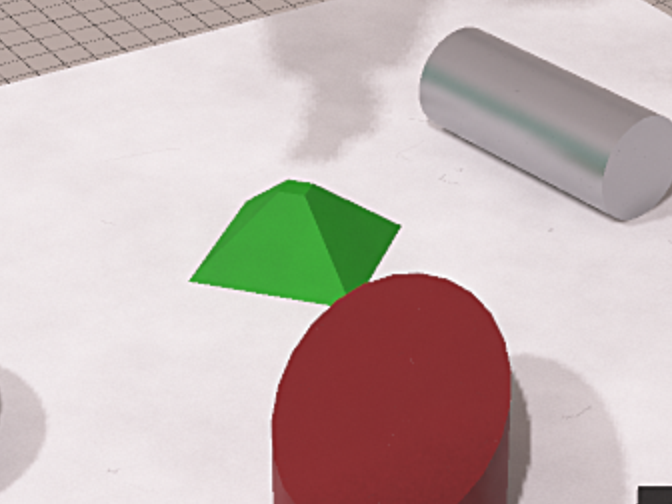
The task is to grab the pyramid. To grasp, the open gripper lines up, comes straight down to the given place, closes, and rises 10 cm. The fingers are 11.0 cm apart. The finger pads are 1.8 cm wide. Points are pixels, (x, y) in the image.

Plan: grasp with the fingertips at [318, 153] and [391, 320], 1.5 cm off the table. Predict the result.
It slips out of the fingers as they lift.
